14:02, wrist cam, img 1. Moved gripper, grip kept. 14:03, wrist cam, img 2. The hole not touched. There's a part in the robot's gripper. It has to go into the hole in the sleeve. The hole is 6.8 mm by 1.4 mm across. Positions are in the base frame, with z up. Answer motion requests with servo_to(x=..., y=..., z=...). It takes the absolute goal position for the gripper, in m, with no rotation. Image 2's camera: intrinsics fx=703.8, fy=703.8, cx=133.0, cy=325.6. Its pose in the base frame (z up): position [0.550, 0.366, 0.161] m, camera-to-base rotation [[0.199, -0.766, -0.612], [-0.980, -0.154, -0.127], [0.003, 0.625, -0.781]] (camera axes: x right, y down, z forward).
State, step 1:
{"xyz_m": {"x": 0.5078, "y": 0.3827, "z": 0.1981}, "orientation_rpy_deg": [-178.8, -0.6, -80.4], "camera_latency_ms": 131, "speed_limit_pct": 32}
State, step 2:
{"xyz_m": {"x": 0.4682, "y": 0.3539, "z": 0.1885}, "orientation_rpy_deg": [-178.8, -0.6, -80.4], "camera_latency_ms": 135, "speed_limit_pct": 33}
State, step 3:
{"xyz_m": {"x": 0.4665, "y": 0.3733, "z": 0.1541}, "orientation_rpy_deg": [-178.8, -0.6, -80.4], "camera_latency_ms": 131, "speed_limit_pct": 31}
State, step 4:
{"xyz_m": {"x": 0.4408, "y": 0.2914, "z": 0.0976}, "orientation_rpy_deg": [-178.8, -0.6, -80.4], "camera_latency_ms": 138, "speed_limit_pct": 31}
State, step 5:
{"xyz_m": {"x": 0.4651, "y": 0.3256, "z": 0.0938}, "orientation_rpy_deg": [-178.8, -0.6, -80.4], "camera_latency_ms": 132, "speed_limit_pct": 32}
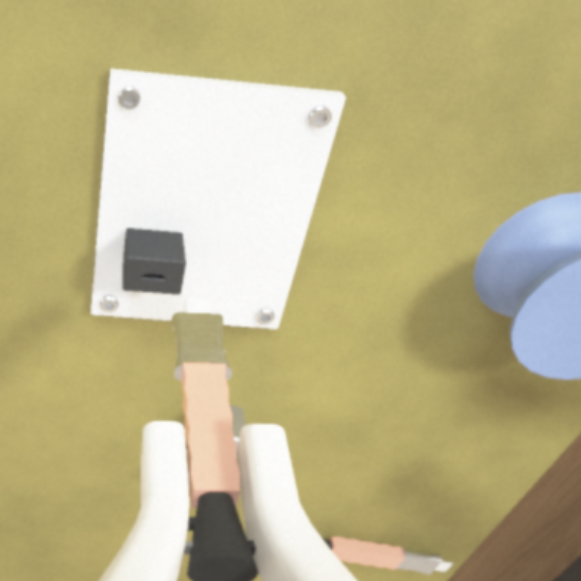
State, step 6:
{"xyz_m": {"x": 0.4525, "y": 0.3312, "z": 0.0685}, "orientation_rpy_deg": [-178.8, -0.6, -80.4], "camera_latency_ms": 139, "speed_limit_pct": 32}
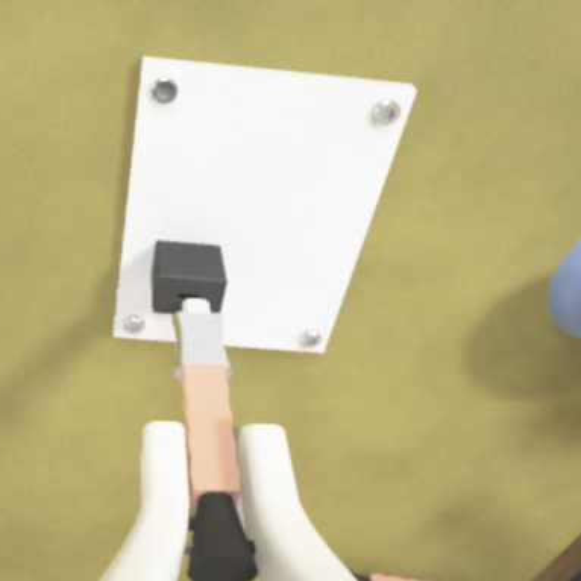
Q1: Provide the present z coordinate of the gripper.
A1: 0.0685
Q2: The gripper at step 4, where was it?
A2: {"x": 0.4408, "y": 0.2914, "z": 0.0976}
